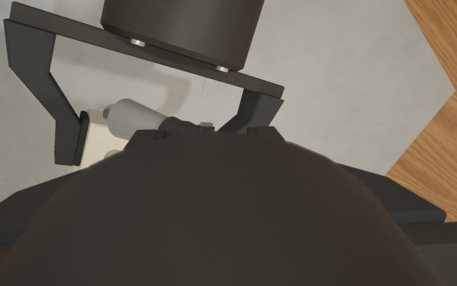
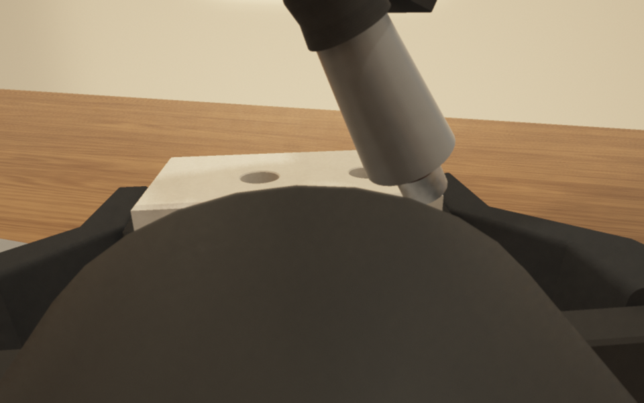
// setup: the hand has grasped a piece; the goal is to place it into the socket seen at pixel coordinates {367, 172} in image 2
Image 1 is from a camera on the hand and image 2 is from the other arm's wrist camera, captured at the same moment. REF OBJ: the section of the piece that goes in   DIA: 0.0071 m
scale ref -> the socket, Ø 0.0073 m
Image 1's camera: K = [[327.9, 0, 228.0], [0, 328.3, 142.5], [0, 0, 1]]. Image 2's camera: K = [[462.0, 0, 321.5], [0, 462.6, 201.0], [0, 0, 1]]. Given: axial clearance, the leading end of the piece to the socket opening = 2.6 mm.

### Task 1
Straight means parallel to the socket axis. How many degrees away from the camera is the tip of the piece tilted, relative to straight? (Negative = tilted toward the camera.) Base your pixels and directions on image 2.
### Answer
18°

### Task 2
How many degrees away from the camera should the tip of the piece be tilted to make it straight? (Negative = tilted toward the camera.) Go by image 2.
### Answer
-18°

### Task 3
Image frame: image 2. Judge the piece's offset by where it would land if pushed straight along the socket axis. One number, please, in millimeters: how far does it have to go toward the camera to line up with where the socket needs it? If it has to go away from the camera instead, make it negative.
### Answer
-16 mm

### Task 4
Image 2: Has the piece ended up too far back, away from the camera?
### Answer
No

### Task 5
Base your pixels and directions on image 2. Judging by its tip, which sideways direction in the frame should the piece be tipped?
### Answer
Left
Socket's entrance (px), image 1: x=114, y=158
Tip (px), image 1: x=111, y=113
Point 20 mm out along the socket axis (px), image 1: x=123, y=185
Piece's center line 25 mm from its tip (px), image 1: x=162, y=132
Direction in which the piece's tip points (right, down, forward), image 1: [-0.82, -0.27, 0.50]
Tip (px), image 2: x=425, y=190
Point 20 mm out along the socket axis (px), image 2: x=370, y=64
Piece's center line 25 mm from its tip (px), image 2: x=357, y=45
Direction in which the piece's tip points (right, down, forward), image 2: [0.46, 0.72, 0.51]
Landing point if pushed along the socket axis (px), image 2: x=424, y=206
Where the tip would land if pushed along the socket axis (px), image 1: x=110, y=111
